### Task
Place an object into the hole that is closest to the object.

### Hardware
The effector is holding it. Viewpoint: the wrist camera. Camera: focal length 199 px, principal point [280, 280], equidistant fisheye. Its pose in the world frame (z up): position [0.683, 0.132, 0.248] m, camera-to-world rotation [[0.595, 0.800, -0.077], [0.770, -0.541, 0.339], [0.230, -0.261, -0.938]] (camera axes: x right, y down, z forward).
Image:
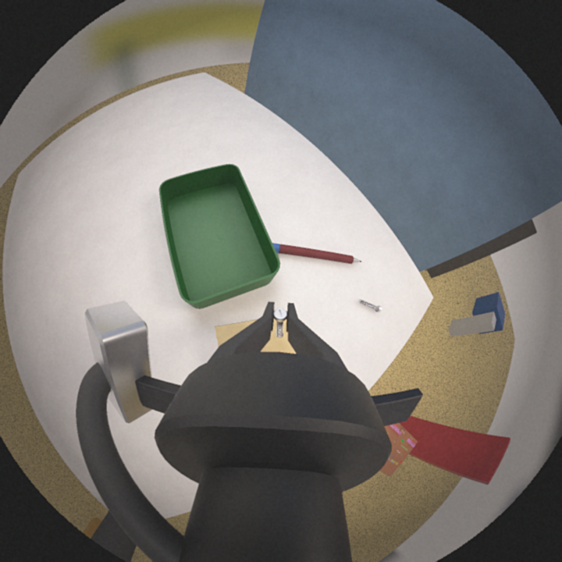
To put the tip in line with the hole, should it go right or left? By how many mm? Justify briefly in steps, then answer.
Tip at [279, 335], hole at [280, 334]
Gap along the axis ≈ 16.0 mm
Pushed straight in, it lands at [276, 335]
Its miss has a component of 4.1 px left
Scale that way ≈ 0.9 px/mm
Offset = 4.1 / 0.9 = 4.6 mm
=> Right, 4.6 mm
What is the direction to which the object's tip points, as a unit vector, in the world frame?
[0.45, -0.13, -0.88]
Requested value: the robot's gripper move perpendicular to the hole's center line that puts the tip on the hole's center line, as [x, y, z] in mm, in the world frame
[2.3, 4.0, 0.0]
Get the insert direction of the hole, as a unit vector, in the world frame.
[0.00, 0.00, -1.00]
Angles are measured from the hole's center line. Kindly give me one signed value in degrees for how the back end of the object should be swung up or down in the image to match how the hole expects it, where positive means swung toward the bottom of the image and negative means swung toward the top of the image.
+26°
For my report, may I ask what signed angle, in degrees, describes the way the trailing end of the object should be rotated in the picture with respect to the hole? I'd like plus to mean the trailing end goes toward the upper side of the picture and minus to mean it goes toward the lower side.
-26°
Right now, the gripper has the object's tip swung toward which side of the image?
Right
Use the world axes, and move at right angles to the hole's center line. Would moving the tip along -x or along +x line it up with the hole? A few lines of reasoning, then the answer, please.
Move right ≈ 4.6 mm, along [0.61, 0.79, 0.00]
Move toward the bottom of the picture ≈ -0.6 mm, along [0.79, -0.61, 0.00]
x: 4.6 × 0.61 + -0.6 × 0.79 = 2.3 mm
=> +x
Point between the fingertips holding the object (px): [280, 313]
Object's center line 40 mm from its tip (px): [280, 314]
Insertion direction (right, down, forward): [-0.23, 0.26, 0.94]
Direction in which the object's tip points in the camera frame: [-0.03, 0.66, 0.75]
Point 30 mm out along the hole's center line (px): [287, 334]
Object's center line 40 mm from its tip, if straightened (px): [290, 335]
